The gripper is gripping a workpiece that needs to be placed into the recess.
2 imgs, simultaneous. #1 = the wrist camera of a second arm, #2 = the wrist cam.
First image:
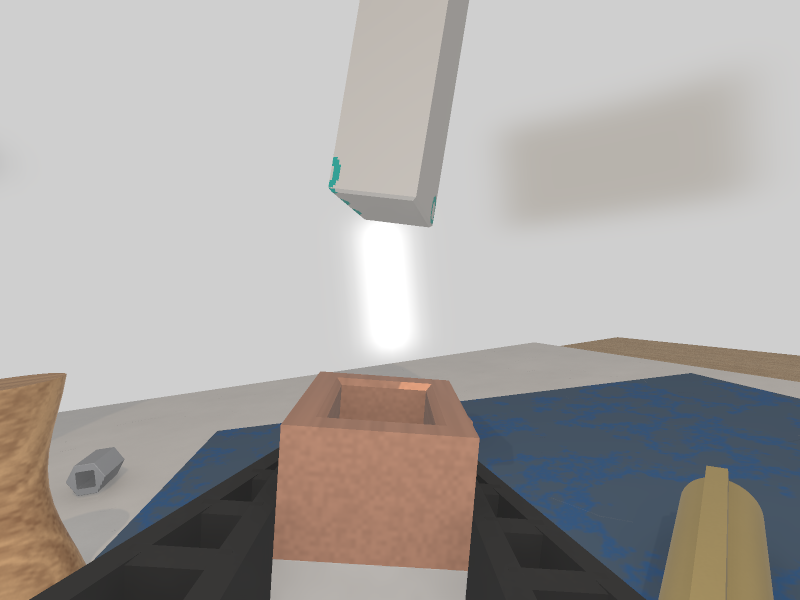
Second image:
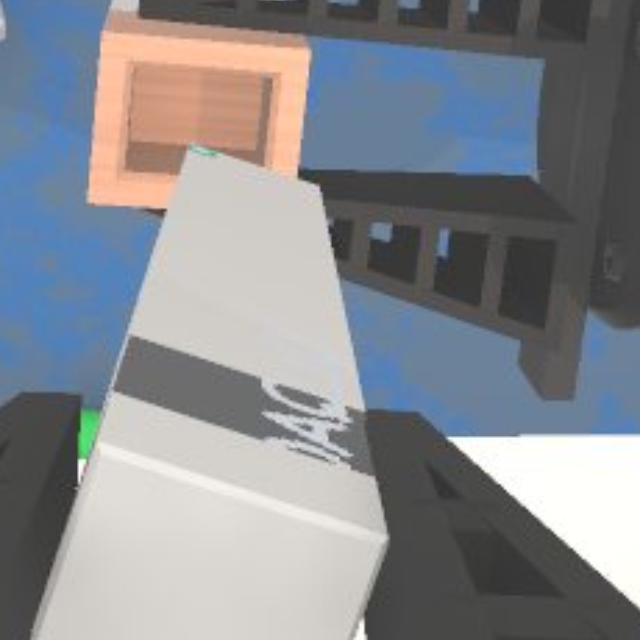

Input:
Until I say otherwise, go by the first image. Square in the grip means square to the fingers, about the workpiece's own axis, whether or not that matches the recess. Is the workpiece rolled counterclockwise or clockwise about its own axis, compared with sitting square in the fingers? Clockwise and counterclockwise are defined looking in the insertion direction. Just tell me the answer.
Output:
Clockwise
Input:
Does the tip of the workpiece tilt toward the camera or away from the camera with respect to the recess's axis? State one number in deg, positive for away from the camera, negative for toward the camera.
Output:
-4
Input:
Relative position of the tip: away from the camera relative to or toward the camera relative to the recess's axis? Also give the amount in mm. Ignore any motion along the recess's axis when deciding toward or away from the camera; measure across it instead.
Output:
Toward, 4.4 mm
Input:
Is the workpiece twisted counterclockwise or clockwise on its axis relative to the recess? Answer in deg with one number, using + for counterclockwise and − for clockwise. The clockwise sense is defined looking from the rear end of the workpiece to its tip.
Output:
-13
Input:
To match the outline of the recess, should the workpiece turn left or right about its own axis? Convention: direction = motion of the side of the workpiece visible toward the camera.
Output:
Right
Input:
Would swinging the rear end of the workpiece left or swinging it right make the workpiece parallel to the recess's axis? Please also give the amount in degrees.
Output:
Left, 5°
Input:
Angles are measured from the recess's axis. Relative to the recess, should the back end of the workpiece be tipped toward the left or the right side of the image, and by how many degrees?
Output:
Toward the left side, 5 degrees
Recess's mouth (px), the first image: (383, 397)
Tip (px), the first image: (385, 211)
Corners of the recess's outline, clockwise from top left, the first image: (342, 379), (426, 385), (437, 422), (325, 414)
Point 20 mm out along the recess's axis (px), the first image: (392, 269)
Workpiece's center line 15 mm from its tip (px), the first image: (402, 107)
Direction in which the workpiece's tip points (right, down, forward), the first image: [-0.16, 0.99, -0.02]
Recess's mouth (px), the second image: (198, 126)
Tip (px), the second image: (238, 209)
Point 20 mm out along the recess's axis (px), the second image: (201, 171)
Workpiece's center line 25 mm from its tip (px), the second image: (233, 275)
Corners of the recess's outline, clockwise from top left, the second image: (133, 67), (274, 79), (263, 184), (123, 173)
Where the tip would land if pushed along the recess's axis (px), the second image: (229, 140)
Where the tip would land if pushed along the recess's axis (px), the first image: (371, 405)
